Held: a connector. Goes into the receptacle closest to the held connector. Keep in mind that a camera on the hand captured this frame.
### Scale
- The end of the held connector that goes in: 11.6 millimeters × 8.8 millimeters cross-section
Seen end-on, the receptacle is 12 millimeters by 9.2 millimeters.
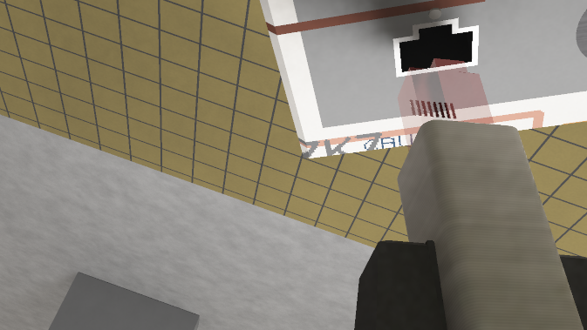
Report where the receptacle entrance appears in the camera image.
[436, 52]
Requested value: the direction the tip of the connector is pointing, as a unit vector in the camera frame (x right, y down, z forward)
[-0.05, -0.82, 0.58]
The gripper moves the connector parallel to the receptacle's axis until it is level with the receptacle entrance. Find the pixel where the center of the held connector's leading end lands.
[431, 49]
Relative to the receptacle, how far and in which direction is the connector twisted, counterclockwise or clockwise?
It's twisted 21° clockwise.
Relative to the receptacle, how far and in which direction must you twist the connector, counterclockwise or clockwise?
Twist it 21° counterclockwise.
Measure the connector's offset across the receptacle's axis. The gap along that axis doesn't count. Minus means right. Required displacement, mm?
-1 mm
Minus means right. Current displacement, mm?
1 mm
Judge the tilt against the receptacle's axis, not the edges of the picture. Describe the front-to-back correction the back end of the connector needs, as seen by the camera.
Leaning away from the camera
